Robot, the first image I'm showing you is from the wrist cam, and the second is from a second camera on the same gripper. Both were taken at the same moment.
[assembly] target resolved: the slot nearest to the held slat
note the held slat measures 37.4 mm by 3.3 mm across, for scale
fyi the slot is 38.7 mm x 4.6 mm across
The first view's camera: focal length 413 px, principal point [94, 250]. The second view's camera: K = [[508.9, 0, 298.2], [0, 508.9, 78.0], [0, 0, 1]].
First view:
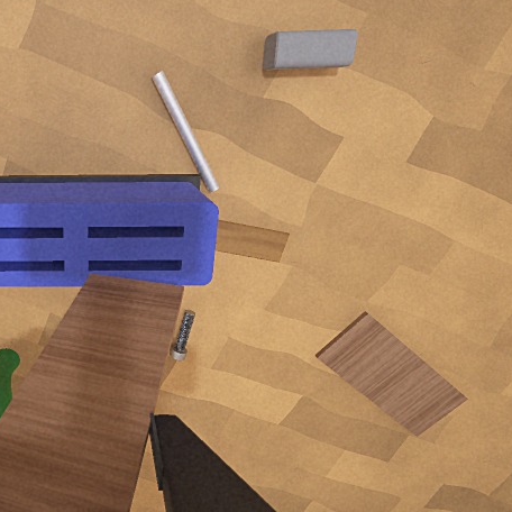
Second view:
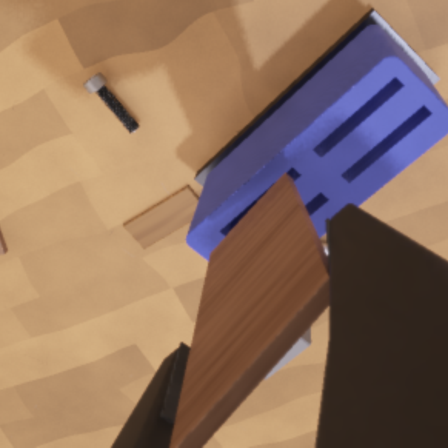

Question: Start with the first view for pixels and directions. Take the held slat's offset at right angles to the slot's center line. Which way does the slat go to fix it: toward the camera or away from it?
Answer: Toward the camera, 2.9 mm.
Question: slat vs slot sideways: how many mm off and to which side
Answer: 1.2 mm, left
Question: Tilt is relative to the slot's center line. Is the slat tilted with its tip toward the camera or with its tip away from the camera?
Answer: It's tilted 5.5° with its tip toward the camera.
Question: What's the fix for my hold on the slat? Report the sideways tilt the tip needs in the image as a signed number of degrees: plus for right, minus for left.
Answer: -20.0°
